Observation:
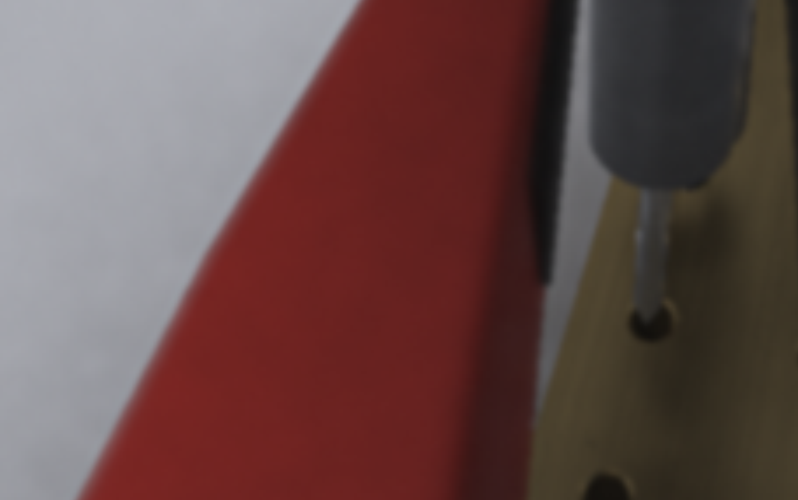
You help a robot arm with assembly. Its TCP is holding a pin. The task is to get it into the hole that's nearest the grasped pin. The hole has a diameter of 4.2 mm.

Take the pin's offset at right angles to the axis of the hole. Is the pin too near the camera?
Yes

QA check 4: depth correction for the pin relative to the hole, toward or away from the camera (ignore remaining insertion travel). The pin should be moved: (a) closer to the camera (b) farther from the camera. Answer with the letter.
b

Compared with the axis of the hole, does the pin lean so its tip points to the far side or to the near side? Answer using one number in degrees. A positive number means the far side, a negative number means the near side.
0

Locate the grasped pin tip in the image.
(646, 321)

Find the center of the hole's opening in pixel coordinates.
(651, 318)

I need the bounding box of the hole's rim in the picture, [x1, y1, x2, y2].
[629, 297, 673, 340]

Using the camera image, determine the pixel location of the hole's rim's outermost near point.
(651, 340)

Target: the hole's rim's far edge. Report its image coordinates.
(651, 297)

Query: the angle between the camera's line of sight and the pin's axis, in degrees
27 degrees

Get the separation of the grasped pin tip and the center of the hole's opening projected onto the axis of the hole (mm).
2.7 mm

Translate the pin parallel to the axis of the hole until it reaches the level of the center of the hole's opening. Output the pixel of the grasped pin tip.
(646, 335)

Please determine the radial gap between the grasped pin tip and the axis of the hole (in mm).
1.7 mm
